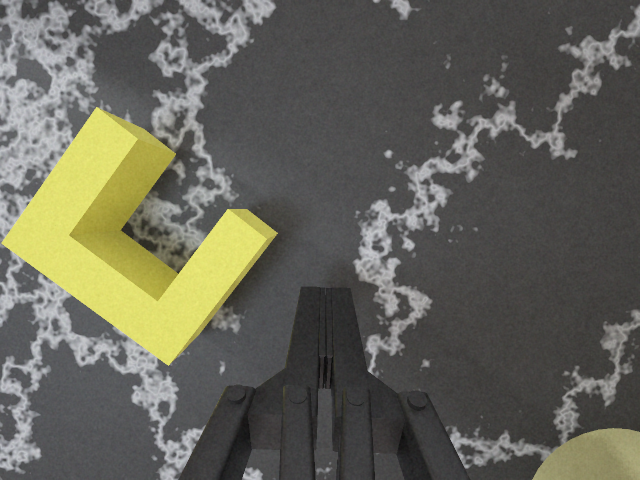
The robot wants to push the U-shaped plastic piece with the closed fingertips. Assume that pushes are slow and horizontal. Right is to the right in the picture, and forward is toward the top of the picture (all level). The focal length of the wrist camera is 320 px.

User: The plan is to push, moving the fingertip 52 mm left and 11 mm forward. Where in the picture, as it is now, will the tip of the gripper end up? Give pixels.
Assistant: (192, 274)

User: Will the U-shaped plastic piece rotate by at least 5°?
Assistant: No

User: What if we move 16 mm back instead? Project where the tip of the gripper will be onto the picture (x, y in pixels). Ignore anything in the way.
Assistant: (325, 341)

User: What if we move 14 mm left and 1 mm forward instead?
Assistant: (290, 298)
